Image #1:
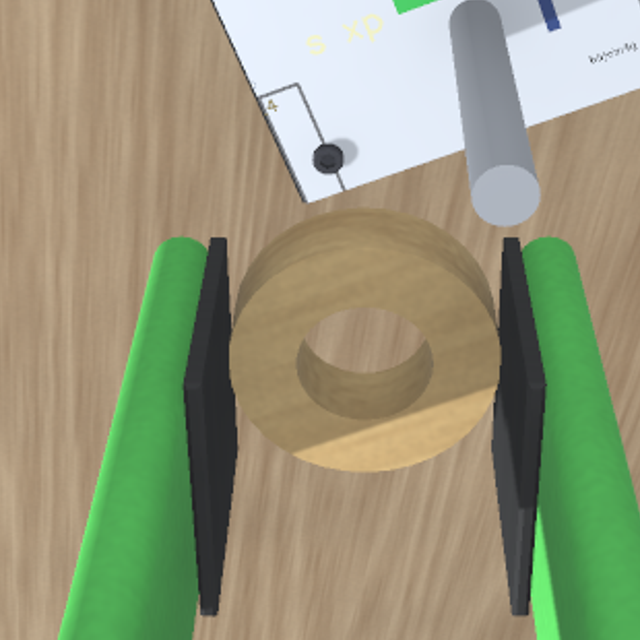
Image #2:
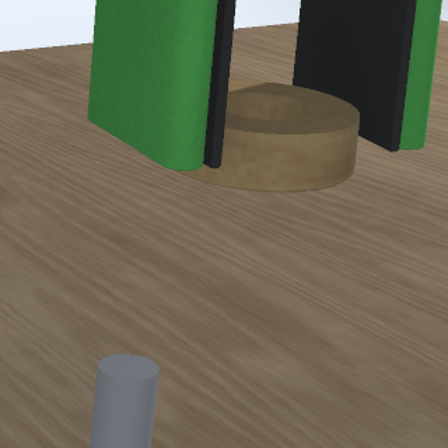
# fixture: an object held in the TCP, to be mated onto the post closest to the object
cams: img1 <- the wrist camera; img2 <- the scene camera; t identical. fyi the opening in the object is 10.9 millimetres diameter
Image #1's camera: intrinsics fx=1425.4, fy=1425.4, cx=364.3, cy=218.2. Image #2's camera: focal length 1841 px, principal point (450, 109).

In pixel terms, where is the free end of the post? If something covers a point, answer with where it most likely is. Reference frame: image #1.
(505, 196)

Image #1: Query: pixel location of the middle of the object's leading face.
(364, 319)

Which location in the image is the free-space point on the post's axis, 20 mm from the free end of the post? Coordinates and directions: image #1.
(524, 300)

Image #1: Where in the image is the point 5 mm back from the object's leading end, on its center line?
(364, 353)

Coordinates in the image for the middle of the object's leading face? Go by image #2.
(257, 162)

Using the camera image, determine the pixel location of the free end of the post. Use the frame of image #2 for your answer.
(128, 367)

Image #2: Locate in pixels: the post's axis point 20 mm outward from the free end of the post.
(147, 197)

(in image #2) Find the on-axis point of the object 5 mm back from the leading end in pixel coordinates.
(261, 119)

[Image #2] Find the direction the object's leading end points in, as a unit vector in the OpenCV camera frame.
[-0.12, 0.96, 0.25]

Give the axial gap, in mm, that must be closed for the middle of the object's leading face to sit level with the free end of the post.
22.9 mm

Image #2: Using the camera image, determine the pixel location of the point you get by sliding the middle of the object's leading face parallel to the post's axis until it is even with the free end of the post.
(233, 350)

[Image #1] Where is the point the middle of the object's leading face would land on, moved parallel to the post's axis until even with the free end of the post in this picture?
(366, 197)

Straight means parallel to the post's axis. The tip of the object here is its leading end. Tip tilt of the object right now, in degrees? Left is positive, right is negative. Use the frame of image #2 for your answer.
-2°

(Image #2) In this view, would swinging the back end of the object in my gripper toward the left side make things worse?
Yes

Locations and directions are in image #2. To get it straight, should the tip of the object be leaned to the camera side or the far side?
Lean it 2° to the far side.

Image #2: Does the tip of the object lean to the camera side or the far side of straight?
It leans to the camera side, by 2°.

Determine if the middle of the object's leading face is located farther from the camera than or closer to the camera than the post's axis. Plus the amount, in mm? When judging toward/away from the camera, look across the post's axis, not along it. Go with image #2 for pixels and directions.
Farther, 7.3 mm

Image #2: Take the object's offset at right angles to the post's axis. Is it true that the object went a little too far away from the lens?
Yes
